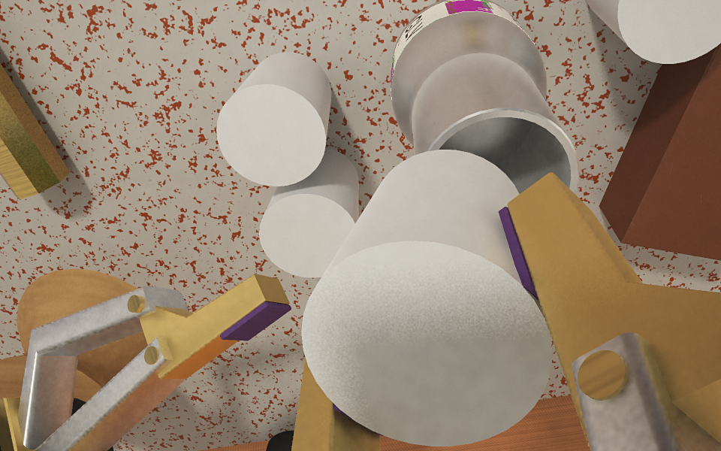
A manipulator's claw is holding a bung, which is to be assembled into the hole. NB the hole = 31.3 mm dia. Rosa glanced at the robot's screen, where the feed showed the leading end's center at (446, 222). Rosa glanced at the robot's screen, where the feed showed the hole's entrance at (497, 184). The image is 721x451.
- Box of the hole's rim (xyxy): [425, 117, 570, 244]
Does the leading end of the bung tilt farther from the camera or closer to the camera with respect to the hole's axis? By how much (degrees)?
8° farther
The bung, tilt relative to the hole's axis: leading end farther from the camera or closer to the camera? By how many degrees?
8° farther
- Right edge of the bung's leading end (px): (524, 208)
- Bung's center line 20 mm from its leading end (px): (436, 276)
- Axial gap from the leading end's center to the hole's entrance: 19.8 mm
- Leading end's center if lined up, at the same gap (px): (513, 233)
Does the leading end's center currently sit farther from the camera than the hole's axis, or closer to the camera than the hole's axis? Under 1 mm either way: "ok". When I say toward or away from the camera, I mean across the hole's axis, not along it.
Closer
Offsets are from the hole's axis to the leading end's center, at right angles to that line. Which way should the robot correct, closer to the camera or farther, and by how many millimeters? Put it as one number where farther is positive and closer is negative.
+5.6 mm
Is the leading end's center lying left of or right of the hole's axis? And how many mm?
11.7 mm left
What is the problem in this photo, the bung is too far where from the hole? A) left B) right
A
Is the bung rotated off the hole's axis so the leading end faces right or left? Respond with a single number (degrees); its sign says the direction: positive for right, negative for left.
7
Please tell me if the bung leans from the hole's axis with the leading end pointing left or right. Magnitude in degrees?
7° right
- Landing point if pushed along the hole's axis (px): (439, 175)
